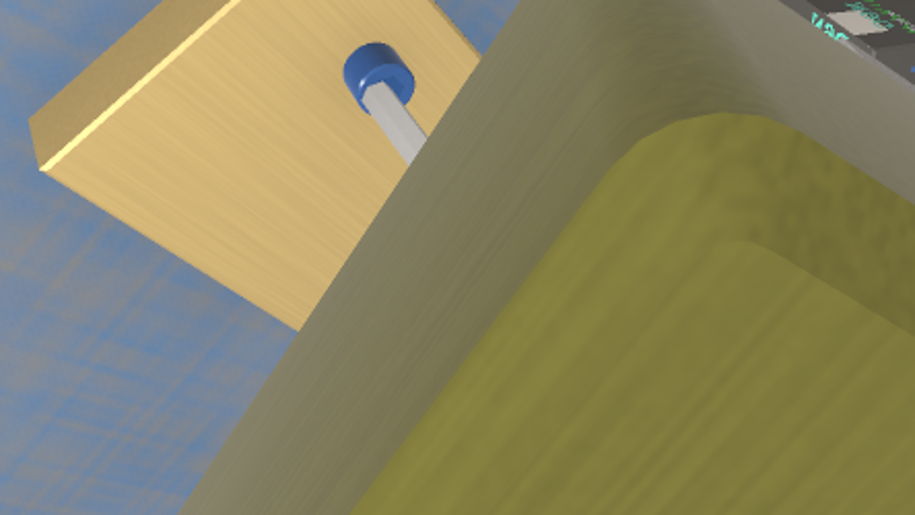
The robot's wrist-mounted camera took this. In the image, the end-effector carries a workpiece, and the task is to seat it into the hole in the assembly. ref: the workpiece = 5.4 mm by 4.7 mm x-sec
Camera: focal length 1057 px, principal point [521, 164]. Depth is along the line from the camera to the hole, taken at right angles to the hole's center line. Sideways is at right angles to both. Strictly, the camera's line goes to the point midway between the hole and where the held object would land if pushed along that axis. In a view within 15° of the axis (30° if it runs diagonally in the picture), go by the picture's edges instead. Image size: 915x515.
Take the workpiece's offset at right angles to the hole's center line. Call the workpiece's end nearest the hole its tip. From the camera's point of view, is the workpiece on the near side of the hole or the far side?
The near side.

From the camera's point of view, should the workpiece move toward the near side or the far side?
Toward the far side.

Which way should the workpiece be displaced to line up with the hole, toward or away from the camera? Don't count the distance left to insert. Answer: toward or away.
away

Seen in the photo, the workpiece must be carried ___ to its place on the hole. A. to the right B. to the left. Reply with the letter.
A

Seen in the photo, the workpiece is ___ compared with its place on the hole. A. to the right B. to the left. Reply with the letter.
B

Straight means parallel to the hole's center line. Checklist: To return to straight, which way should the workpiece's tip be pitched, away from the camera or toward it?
The tip should be pitched 8° away from the camera.
